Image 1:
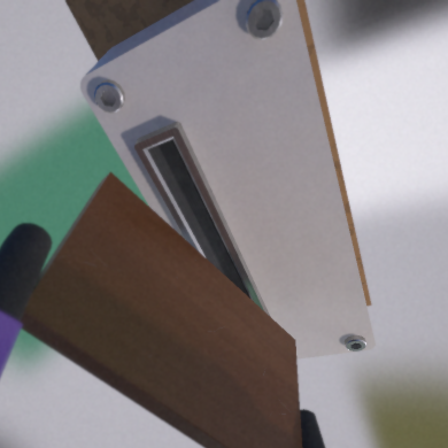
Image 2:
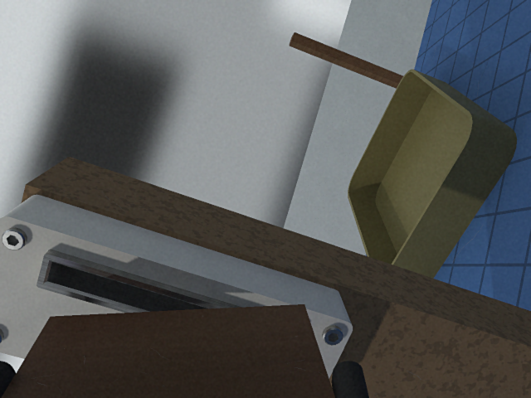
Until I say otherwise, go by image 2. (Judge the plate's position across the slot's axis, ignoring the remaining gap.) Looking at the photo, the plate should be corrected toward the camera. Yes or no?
No

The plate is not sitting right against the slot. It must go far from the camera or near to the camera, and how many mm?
Far from the camera, by 1.4 mm.

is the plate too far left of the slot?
no

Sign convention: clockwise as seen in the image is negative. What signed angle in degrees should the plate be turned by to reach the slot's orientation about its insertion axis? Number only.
-20

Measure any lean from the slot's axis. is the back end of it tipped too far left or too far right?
right
